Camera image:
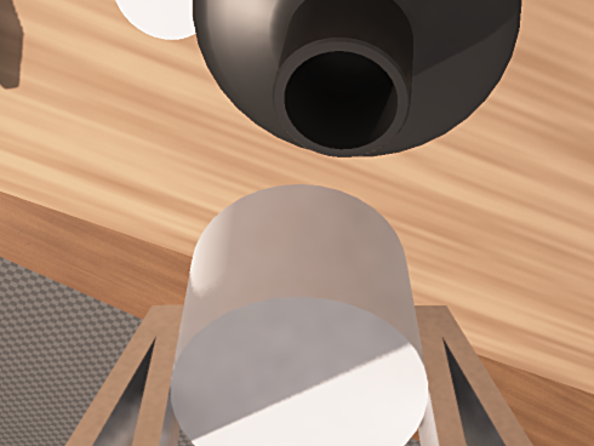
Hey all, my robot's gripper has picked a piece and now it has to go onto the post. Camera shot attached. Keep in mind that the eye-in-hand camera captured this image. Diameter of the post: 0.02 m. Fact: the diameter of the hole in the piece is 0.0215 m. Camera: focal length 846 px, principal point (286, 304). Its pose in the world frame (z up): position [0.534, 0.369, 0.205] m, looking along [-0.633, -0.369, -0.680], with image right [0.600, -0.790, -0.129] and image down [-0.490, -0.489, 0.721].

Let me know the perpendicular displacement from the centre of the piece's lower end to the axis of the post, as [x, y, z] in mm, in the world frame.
[0.4, -1.8, 0.0]

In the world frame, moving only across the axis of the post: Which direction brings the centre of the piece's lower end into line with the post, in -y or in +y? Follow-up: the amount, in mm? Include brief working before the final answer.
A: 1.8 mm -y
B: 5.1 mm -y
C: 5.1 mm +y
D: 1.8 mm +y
Move right ≈ 1.7 mm, along [0.53, -0.85, 0.00]
Move away from the camera ≈ 0.6 mm, along [-0.85, -0.53, 0.00]
y: 1.7 × -0.85 + 0.6 × -0.53 = -1.8 mm
Answer: A

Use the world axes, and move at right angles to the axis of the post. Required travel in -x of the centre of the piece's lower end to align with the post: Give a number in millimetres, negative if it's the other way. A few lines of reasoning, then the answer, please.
Move right ≈ 1.7 mm, along [0.53, -0.85, 0.00]
Move away from the camera ≈ 0.6 mm, along [-0.85, -0.53, 0.00]
x: 1.7 × 0.53 + 0.6 × -0.85 = 0.4 mm
Answer: -0.4

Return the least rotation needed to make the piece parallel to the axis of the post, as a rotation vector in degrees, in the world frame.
[0, -11, 0]

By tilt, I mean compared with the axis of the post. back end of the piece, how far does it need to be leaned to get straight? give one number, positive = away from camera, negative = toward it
+10°

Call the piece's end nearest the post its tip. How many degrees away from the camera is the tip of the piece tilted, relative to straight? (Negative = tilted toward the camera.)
10°

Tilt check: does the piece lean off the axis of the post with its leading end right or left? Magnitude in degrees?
left, 6 degrees

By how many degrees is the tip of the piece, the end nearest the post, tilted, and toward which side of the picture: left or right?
6° to the left

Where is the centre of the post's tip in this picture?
(340, 102)

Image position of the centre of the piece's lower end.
(299, 277)

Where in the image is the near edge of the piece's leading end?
(311, 183)

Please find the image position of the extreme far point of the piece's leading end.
(288, 357)

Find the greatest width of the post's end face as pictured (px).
133 px

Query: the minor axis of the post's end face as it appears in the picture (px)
114 px

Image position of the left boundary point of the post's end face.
(274, 92)

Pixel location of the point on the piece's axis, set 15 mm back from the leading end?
(298, 365)

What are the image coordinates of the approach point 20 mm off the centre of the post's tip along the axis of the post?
(327, 190)

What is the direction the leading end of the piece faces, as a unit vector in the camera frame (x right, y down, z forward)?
[0.01, -0.61, 0.79]

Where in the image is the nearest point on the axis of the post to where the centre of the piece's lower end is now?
(313, 283)

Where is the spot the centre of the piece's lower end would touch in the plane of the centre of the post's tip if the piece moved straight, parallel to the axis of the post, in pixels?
(329, 97)
